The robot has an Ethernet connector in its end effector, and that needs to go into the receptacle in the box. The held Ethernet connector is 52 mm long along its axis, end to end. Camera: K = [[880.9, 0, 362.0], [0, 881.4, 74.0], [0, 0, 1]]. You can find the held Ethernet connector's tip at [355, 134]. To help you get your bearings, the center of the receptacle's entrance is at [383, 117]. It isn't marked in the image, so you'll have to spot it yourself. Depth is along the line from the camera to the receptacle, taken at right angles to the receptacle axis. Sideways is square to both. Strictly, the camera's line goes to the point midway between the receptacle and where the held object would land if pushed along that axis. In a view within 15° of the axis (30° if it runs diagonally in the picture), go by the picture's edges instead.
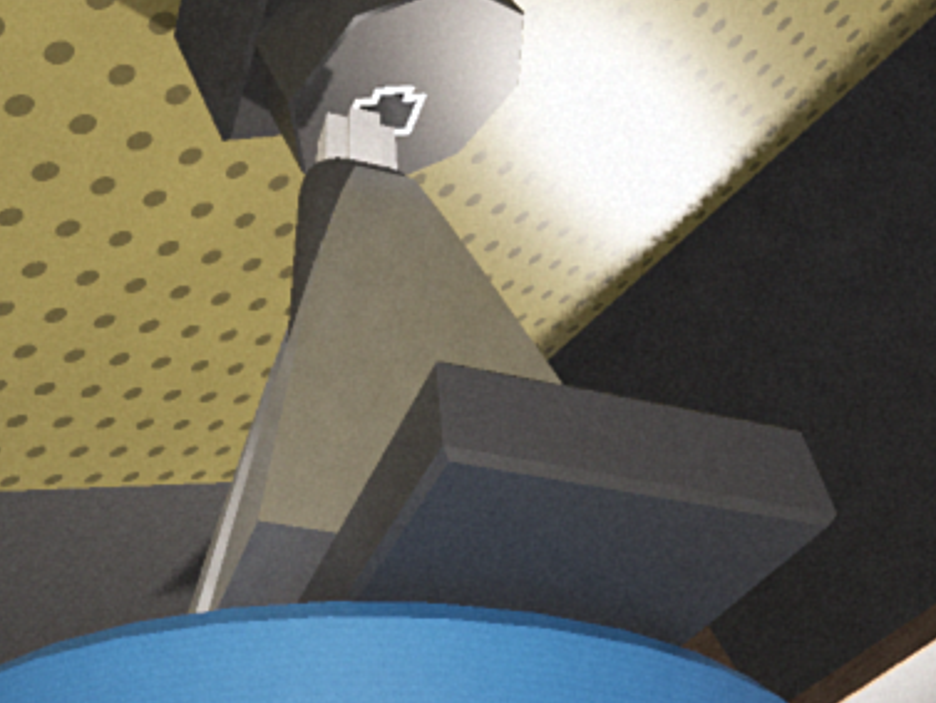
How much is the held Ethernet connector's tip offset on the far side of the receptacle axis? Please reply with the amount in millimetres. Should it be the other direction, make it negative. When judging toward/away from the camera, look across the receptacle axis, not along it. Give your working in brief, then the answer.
Tip at [355, 134], receptacle at [383, 117]
Gap along the axis ≈ 3.9 mm
Pushed straight in, it lands at [346, 119]
Its miss has a component of 18.0 px toward the camera
Scale that way ≈ 3.53 px/mm
Offset = 18.0 / 3.53 = 5.1 mm
So: -5.1
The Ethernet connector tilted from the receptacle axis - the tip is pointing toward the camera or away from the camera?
away
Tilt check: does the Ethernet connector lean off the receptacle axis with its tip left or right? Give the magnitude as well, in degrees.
right, 18°
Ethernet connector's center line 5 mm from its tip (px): [355, 153]
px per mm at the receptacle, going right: 5.6
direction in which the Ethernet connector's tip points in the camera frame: [-0.01, -0.55, 0.83]
